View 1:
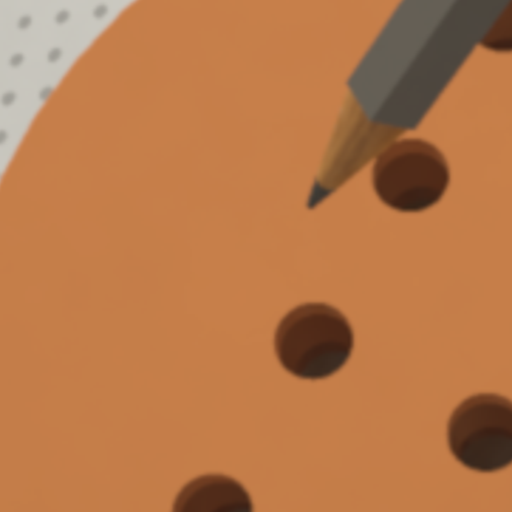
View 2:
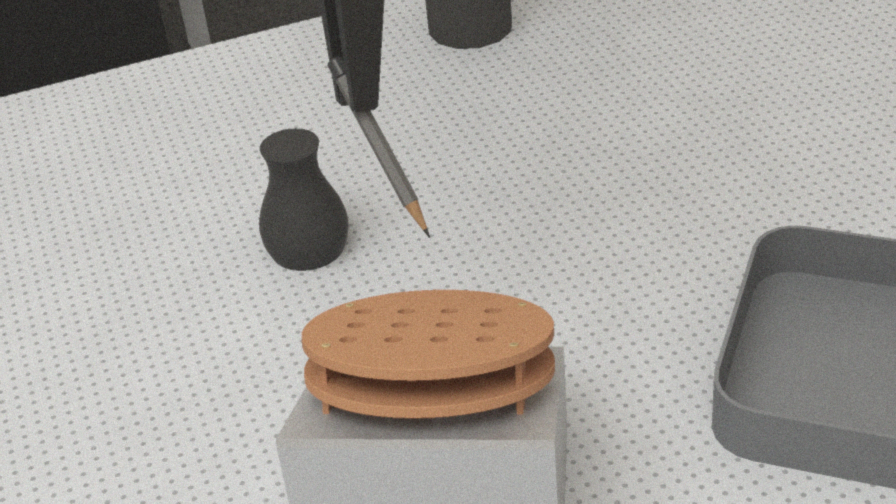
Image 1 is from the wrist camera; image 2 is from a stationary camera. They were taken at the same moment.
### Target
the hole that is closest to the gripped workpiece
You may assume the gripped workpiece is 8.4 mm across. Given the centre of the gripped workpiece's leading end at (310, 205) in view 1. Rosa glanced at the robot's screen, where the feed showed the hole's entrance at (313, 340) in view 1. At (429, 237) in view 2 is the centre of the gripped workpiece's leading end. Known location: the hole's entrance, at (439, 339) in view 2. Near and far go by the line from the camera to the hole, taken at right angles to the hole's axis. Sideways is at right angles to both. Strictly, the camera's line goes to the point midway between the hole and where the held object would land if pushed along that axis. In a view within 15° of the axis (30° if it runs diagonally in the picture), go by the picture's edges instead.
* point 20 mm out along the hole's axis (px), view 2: (437, 300)
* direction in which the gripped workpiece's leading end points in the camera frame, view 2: [0.47, 0.88, -0.09]
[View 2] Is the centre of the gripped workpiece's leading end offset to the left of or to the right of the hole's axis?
left
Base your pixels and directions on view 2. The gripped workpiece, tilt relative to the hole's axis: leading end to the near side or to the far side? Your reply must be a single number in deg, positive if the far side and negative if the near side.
-21
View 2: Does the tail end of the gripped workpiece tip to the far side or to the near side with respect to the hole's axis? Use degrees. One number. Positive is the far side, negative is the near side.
+21
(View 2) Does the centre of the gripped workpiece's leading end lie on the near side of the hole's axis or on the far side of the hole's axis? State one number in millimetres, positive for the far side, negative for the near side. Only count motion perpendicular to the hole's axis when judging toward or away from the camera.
+5
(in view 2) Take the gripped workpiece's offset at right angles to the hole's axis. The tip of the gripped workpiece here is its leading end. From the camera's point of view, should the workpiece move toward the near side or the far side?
Toward the near side.
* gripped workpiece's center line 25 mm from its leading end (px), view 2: (405, 192)
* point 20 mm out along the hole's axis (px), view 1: (292, 294)
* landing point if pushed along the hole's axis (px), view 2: (434, 336)
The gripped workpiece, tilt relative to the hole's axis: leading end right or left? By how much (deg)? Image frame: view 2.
26 deg right
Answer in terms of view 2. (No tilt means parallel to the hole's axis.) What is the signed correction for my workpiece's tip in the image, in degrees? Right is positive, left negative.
-26°
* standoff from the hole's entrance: 50 mm
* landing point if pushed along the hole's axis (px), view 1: (360, 336)
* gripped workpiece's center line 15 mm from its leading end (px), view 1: (373, 116)
